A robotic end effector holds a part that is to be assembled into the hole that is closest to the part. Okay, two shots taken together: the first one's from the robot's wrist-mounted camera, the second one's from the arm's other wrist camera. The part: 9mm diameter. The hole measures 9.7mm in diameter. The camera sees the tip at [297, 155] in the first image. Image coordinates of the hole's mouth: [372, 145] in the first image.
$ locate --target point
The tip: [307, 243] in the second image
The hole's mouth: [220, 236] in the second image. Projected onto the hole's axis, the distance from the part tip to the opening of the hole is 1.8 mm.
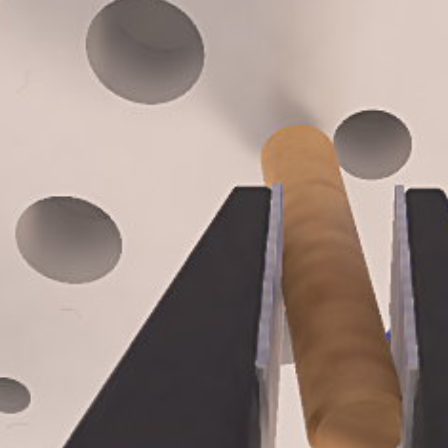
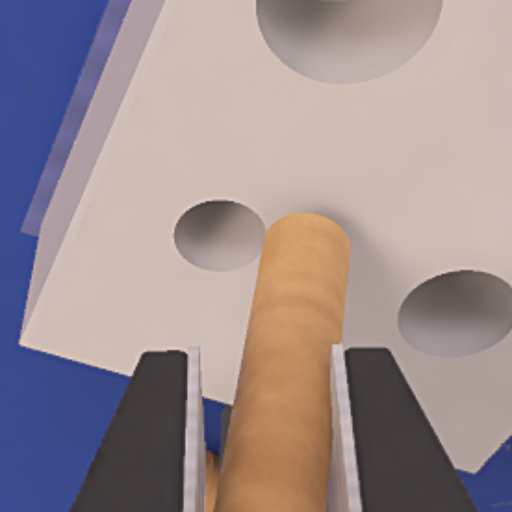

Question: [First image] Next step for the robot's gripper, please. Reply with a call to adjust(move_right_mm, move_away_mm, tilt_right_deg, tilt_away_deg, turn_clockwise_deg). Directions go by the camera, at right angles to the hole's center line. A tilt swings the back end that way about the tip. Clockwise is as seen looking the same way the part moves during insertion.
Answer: adjust(9.0, -0.5, -8, 0, 0)
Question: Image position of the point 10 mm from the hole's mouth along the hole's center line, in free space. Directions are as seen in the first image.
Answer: [374, 188]
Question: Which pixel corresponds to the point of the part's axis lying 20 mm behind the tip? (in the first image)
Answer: [318, 250]
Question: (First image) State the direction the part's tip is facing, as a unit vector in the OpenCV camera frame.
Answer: [-0.14, -0.56, 0.82]
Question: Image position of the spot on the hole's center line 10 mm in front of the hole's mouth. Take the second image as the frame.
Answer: [220, 303]
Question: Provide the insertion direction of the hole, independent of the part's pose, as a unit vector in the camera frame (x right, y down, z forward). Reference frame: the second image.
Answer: [-0.02, -0.69, 0.72]
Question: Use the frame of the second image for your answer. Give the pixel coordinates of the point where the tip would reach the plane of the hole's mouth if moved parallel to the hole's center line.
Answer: [306, 232]
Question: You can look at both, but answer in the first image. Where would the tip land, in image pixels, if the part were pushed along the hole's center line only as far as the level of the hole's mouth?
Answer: [297, 148]
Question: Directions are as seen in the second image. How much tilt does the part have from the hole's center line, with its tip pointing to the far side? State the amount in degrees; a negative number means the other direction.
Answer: 0.7
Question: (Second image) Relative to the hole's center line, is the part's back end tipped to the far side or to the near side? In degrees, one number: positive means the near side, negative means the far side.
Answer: 0.7
